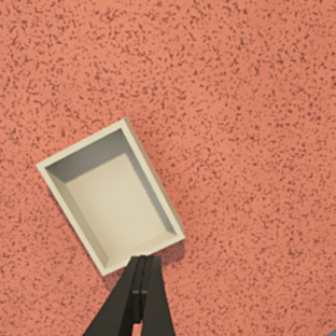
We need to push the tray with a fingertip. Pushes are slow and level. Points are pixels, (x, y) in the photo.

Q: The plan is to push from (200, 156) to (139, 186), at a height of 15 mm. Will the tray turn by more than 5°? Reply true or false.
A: false
